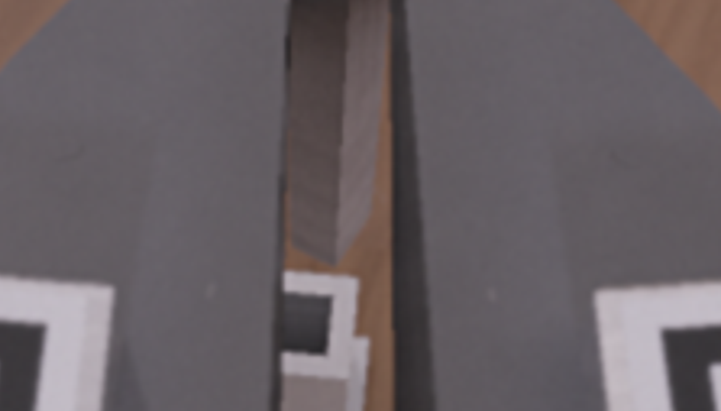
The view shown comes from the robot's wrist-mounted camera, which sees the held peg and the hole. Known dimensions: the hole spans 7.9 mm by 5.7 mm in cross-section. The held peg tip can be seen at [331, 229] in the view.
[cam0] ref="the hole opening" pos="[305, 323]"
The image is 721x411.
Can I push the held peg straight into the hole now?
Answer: Not yet. Twist the held peg 24.0 deg counterclockwise, as seen from its upper end. Move the held peg 2.3 mm left. Then push it straight in.

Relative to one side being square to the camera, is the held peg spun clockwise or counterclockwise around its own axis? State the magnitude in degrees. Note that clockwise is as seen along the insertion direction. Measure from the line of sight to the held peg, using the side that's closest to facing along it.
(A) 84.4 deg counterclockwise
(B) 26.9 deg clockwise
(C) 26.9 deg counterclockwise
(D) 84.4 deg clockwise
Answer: B
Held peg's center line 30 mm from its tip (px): [338, 50]
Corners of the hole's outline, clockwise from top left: [283, 290], [334, 295], [327, 357], [276, 352]
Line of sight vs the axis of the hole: 24.4 deg
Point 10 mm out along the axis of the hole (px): [306, 285]
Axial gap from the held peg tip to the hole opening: 23.2 mm
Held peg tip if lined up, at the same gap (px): [306, 227]
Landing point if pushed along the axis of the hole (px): [326, 325]
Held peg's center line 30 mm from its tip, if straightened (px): [338, 50]
